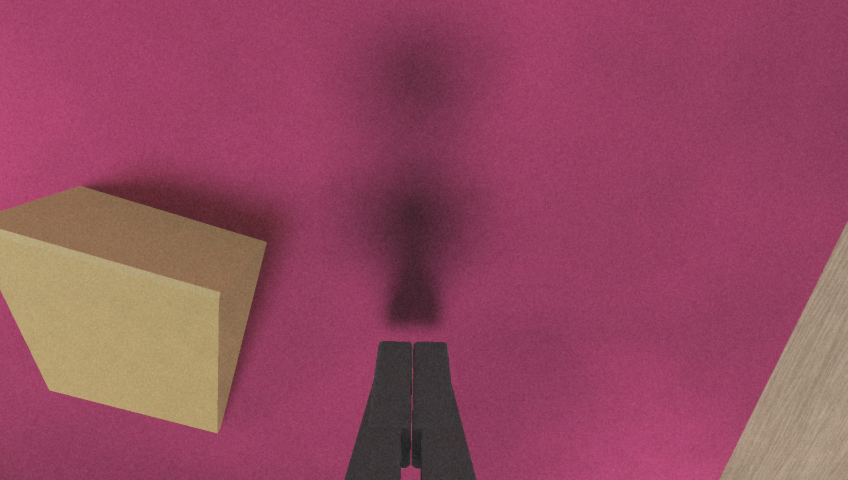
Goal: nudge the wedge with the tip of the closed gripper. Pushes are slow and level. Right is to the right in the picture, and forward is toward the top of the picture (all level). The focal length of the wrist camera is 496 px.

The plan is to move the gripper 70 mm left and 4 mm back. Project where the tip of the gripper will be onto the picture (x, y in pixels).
[169, 373]

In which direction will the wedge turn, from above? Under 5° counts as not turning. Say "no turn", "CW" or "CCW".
CW
